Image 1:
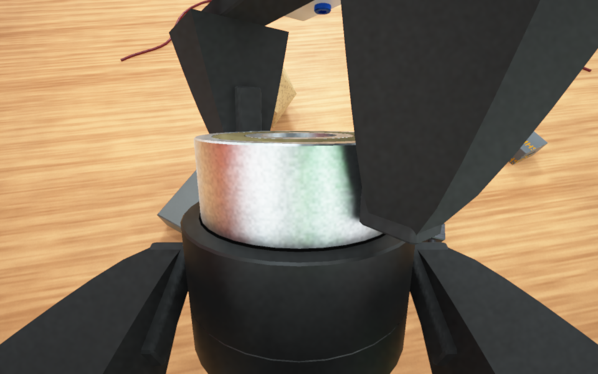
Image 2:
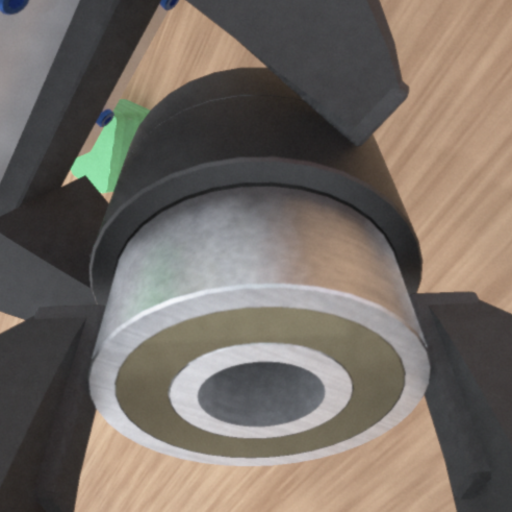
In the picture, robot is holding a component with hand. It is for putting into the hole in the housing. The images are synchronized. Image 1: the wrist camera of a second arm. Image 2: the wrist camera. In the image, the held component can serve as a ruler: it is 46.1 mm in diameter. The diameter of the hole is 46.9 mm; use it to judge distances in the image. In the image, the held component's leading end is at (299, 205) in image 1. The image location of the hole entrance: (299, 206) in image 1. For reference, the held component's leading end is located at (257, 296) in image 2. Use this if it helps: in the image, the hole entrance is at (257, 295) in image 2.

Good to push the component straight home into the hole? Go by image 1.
Yes. It's lined up and straight, so guide it straight in.
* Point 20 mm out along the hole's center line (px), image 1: (299, 124)
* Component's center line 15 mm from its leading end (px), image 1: (299, 144)
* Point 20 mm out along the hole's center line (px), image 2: (261, 414)
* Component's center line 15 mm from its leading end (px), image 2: (260, 381)
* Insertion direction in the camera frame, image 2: [-0.03, -0.63, 0.78]
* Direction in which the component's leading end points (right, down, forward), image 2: [-0.04, -0.63, 0.78]
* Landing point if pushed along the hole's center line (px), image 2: (257, 295)
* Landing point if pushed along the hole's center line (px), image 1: (299, 206)
